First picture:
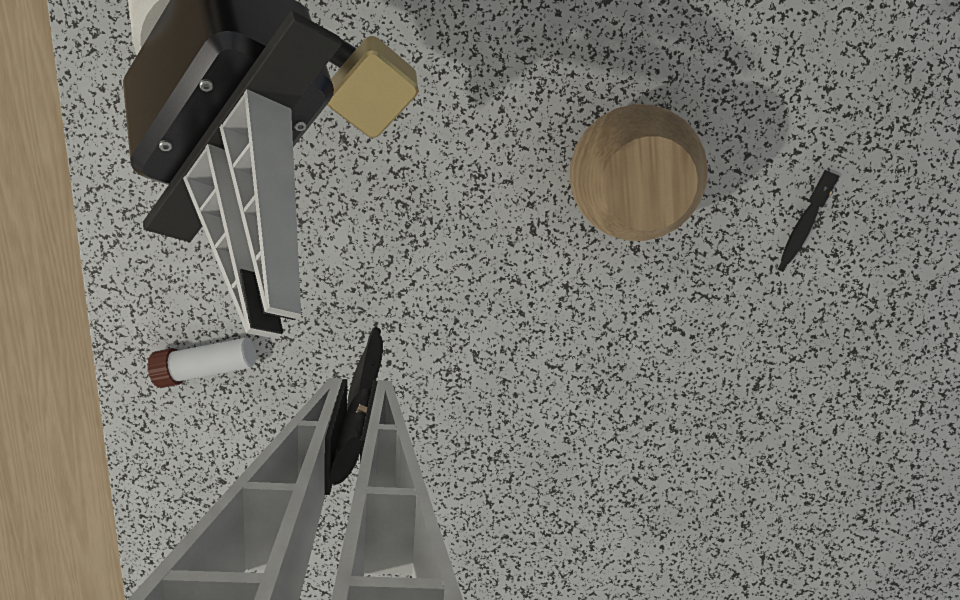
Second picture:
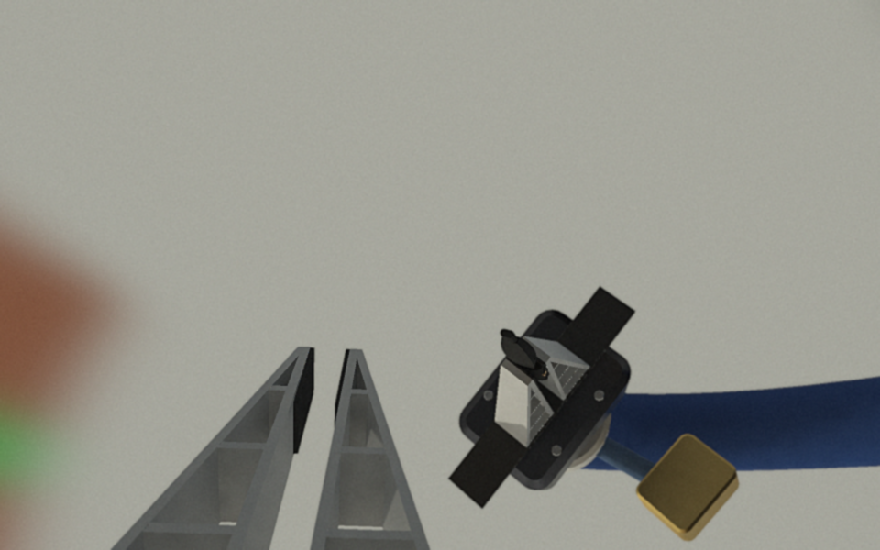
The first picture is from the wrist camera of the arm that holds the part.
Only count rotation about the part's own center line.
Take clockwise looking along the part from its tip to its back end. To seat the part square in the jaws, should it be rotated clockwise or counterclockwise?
Clockwise
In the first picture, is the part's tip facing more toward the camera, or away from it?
Away
